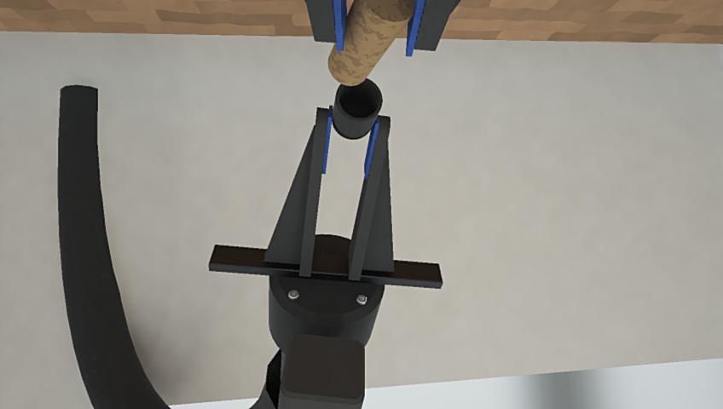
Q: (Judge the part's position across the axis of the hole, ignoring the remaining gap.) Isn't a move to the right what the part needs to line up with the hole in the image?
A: Yes
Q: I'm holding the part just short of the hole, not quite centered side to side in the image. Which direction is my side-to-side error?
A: Leftward.
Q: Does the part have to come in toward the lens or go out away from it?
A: out
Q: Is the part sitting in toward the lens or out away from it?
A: in
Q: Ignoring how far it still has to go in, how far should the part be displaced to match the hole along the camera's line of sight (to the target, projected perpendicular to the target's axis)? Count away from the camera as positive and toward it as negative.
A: +4 mm
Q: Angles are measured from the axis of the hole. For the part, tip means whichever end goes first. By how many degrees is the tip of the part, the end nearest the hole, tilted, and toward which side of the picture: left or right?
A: 8° to the left
